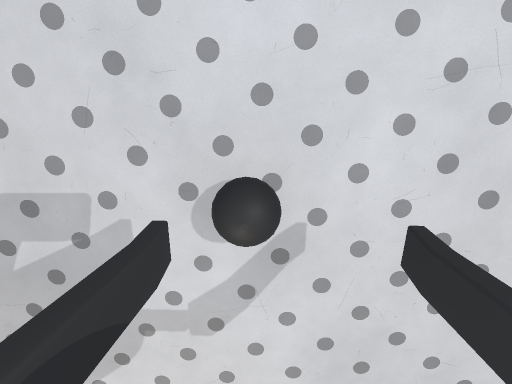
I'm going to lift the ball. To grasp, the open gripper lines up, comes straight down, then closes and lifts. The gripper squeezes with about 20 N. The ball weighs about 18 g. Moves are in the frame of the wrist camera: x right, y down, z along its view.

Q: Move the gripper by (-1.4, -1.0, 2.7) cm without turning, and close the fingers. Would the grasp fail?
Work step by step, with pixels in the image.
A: Open fingertips: (154, 214) and (350, 217)
Their height above the table: 3.5 cm
Way in: clear.
The fingers overlap it by 0.3 cm from their tips.
They meet a corner or a slope.
That's too steep for friction to hold.
Answer: Yes.
